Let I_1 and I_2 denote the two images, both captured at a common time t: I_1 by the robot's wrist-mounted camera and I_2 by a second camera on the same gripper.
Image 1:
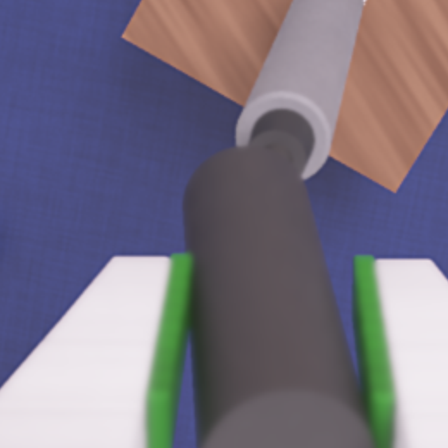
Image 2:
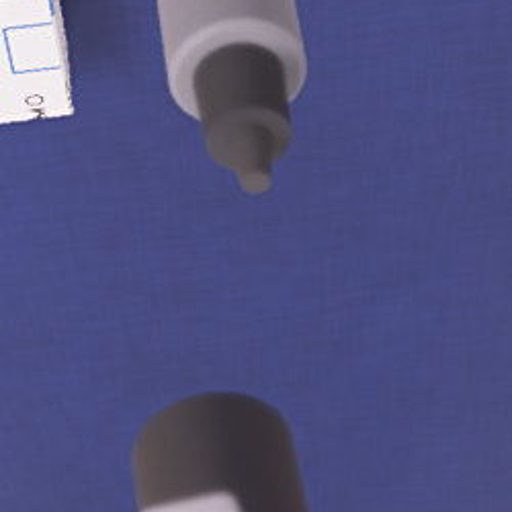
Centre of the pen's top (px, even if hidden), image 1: (270, 173)
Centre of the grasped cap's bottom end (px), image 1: (245, 202)
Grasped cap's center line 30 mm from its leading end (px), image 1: (271, 366)
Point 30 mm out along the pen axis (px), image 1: (234, 281)
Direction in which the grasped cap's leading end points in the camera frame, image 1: [-0.10, -0.26, 0.96]
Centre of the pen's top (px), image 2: (256, 183)
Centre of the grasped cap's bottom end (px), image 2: (212, 450)
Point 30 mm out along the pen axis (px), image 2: (306, 475)
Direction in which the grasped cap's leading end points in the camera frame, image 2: [-0.13, -0.71, 0.69]
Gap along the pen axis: 26.3 mm
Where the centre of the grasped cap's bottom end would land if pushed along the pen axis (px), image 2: (178, 197)
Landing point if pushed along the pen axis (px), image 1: (275, 120)

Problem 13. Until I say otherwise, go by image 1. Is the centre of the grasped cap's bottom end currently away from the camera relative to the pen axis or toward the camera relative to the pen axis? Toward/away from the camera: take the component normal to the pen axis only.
Toward

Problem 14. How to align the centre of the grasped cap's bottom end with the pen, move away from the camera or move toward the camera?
Away

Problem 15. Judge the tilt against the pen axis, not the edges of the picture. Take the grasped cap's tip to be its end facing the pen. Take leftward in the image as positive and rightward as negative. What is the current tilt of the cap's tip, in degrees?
12.3°

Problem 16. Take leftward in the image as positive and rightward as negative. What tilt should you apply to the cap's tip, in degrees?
-12.3°
